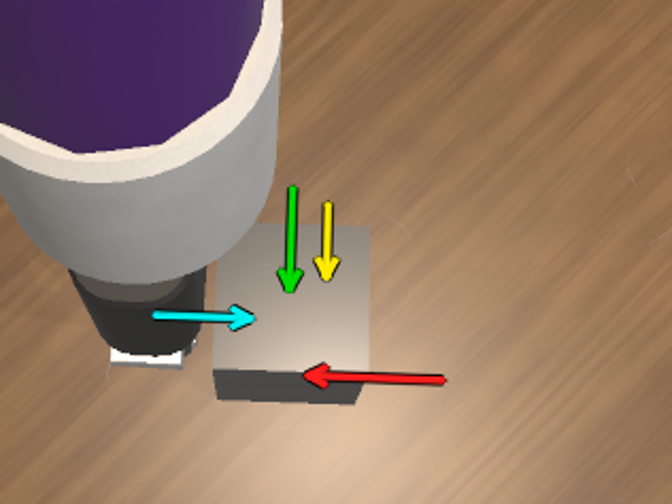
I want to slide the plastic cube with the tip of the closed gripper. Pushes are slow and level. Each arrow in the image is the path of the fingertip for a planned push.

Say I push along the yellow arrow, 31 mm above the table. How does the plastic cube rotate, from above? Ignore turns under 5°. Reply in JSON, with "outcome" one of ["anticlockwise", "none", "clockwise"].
{"outcome": "clockwise"}
